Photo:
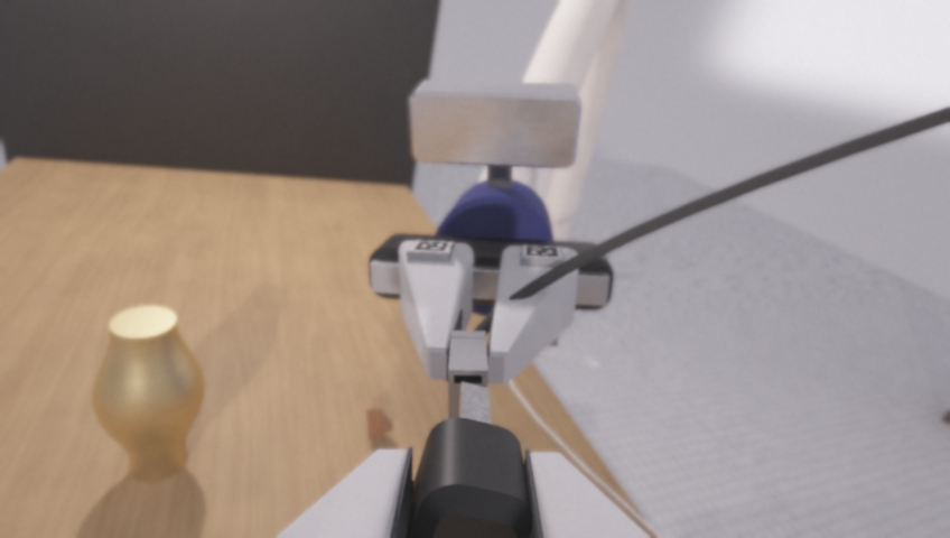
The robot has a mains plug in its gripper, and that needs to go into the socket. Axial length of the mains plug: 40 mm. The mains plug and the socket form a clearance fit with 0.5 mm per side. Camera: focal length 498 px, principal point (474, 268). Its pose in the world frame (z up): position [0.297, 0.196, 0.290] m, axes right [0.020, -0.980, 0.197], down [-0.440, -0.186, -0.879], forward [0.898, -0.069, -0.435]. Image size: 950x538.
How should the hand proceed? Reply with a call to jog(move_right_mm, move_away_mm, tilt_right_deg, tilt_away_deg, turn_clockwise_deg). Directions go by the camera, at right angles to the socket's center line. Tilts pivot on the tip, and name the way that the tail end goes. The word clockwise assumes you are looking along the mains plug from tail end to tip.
jog(0.3, 6.1, -1, 0, -15)

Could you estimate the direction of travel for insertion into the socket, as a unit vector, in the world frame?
[0.99, 0.00, -0.14]

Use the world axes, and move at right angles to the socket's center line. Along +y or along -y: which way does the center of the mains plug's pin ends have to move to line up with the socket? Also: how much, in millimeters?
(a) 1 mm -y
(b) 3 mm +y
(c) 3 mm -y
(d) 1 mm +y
a

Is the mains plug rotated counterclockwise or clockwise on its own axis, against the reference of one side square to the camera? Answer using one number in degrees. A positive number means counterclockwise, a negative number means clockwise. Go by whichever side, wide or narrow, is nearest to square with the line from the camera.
-16

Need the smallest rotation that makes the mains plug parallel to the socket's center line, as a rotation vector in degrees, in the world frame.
[0, 0, -1]

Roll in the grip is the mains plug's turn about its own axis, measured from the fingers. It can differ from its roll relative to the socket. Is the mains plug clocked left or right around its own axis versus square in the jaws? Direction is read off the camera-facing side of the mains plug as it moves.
right

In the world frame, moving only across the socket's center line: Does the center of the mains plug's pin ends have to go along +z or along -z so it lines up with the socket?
-z
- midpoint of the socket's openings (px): (467, 400)
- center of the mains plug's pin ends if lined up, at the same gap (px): (467, 432)
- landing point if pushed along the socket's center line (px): (466, 380)
